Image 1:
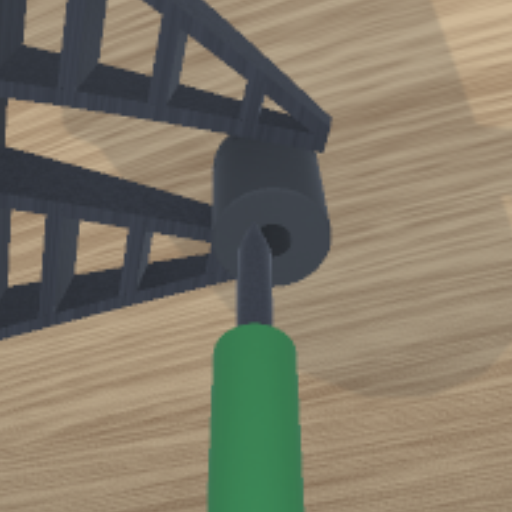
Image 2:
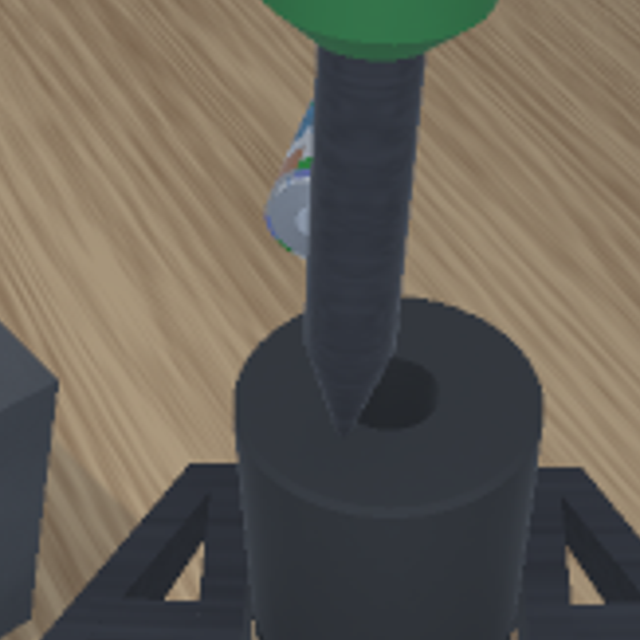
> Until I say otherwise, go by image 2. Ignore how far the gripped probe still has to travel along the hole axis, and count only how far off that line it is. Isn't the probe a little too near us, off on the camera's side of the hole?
Yes

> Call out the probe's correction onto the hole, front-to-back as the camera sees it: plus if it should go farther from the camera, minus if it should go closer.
+3.3 mm

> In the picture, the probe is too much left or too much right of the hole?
Too much left

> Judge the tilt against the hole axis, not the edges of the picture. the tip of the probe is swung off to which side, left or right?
left

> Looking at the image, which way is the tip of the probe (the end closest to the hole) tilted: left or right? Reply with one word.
left
